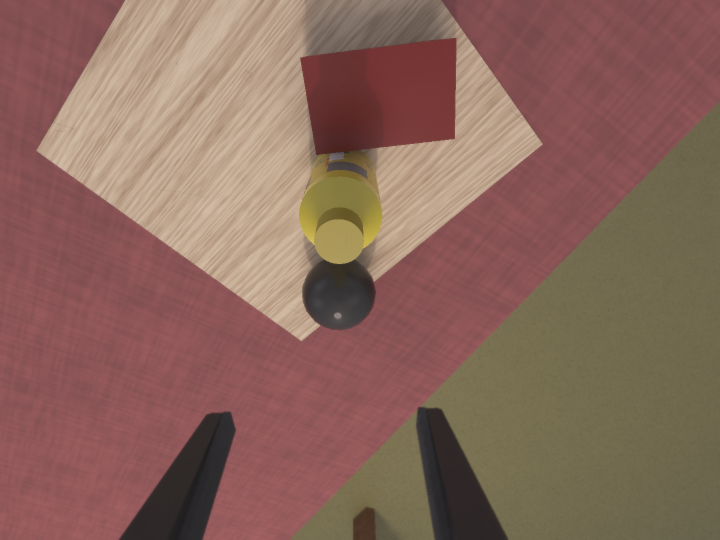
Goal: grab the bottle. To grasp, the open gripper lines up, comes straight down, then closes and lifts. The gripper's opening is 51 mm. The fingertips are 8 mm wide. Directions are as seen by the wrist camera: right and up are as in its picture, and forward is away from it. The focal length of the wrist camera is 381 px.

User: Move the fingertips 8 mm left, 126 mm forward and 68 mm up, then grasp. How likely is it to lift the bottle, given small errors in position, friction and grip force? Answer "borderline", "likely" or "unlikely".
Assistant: likely

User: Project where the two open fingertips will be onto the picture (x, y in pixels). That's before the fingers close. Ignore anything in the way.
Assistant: (289, 226) and (373, 225)

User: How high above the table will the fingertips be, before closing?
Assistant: 98 mm

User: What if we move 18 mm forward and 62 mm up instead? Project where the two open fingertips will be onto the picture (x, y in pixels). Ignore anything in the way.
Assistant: (252, 208) and (408, 205)

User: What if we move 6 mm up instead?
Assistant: (234, 397) and (416, 393)

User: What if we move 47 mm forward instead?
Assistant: (272, 373) and (399, 371)
